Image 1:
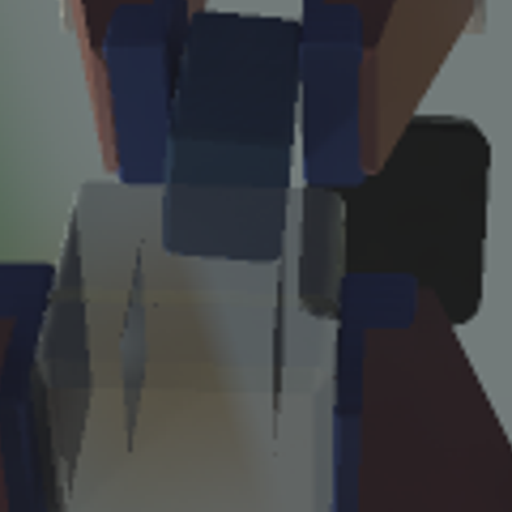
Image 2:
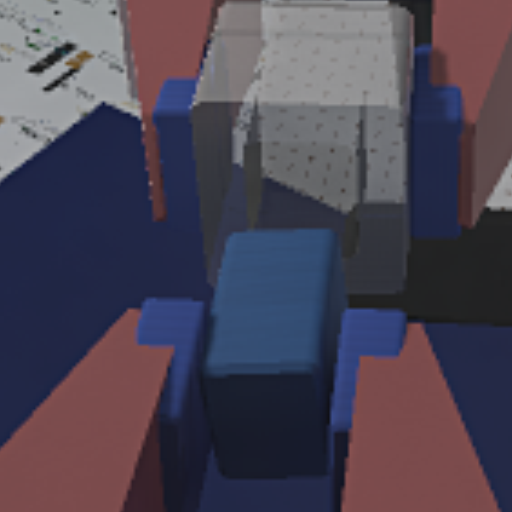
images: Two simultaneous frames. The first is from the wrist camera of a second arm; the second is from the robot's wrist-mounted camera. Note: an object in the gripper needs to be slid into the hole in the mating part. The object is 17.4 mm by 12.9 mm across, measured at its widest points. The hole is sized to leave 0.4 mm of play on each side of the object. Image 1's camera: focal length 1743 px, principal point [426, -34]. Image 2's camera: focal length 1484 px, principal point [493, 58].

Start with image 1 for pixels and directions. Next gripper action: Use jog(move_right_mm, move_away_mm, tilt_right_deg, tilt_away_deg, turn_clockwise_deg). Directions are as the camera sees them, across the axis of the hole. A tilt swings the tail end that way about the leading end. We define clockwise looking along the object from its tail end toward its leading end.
jog(0.3, 1.9, 0, 0, 5)
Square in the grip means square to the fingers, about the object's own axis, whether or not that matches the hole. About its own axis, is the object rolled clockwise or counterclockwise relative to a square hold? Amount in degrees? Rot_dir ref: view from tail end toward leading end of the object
7° counterclockwise
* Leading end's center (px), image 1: [224, 202]
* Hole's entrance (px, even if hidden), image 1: [213, 301]
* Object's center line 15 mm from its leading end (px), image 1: [237, 112]
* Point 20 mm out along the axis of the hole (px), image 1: [232, 169]
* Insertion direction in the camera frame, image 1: [0.00, 0.55, -0.83]
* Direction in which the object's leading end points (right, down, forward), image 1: [0.00, 0.55, -0.83]
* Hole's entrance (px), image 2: [302, 202]
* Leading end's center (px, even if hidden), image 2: [291, 282]
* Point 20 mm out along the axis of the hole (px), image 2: [283, 316]
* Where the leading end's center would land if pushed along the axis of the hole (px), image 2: [302, 214]
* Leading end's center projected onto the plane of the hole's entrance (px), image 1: [212, 287]
